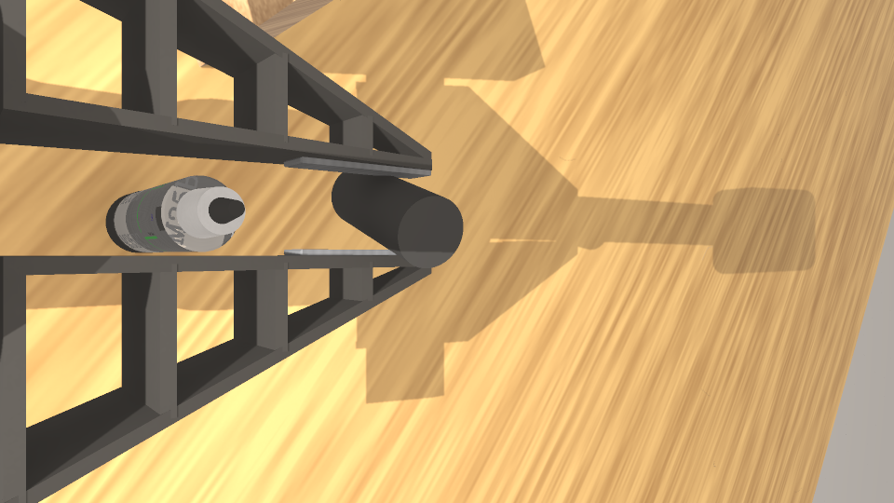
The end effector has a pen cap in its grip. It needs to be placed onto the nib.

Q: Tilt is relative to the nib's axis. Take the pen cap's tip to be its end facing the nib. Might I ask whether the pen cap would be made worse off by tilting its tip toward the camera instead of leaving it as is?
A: No

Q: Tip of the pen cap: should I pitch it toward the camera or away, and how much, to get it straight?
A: Toward, 11°

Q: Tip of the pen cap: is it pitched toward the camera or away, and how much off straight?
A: Away, 11°

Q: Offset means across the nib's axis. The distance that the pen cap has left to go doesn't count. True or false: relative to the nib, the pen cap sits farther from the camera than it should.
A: True

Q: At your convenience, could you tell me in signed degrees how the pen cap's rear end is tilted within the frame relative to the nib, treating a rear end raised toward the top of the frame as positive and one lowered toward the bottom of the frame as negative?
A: -15°
